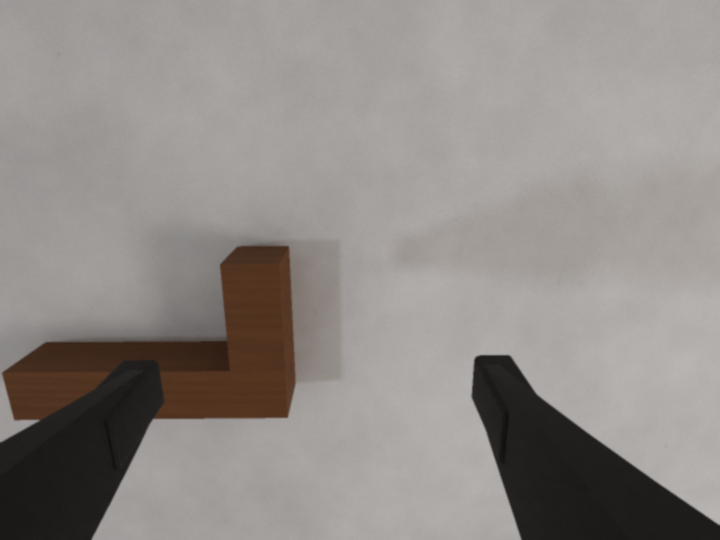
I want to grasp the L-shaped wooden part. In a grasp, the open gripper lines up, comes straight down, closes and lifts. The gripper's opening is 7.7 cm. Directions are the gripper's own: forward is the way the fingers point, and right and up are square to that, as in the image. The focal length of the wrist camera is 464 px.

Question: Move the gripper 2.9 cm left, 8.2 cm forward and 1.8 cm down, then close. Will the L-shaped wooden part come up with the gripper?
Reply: Yes
